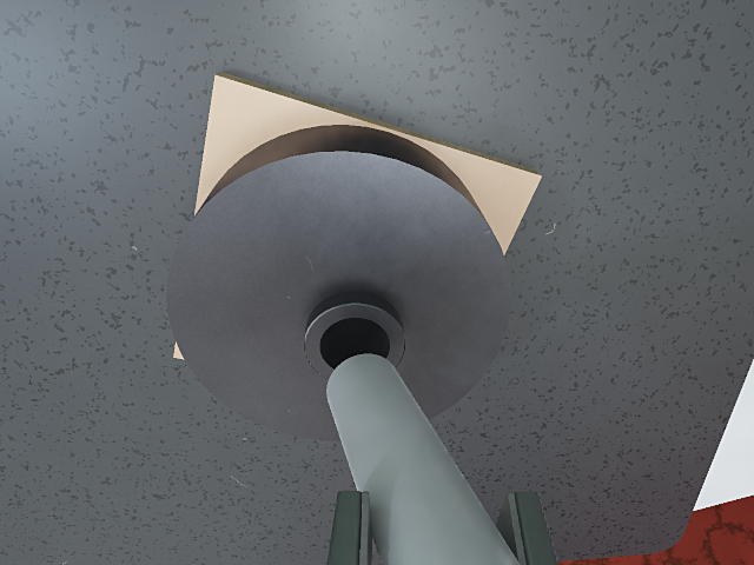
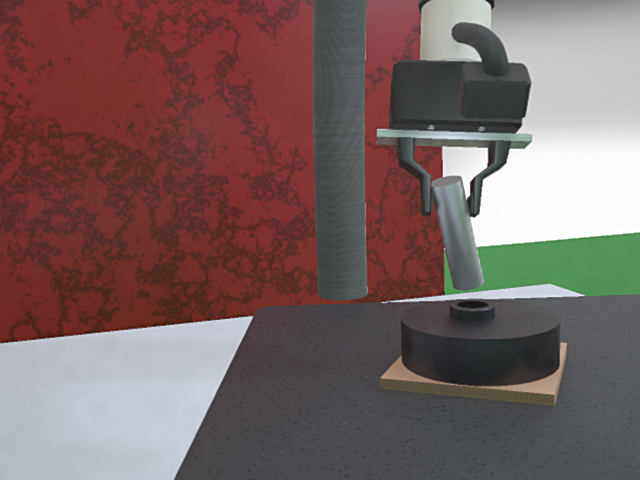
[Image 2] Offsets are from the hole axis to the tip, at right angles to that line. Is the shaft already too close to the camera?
No

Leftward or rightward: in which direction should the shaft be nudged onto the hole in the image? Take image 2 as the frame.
Rightward

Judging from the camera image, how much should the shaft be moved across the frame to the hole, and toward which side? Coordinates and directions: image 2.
2.7 mm toward the right

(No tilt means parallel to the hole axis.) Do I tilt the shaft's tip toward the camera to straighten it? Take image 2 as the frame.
Yes.

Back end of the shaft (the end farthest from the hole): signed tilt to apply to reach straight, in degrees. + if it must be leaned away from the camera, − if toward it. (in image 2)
13°

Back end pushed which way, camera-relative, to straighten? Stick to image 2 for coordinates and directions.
Away from the camera.

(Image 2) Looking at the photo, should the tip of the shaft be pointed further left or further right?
It should be pointed further left.

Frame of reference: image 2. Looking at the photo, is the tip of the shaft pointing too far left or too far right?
It's pointing too far right.
